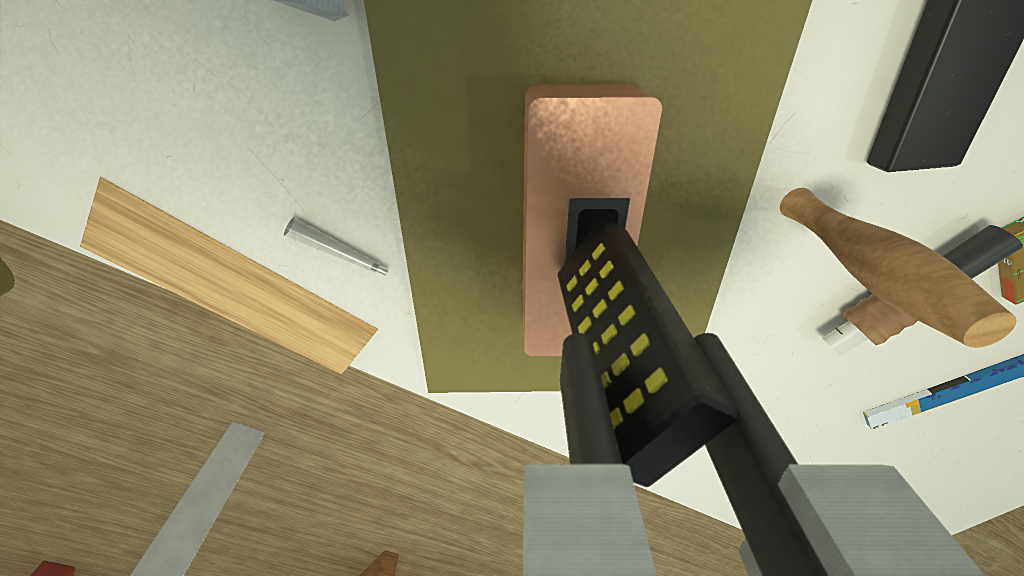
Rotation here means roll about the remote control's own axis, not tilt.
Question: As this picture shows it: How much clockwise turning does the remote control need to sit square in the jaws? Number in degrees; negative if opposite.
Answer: -32
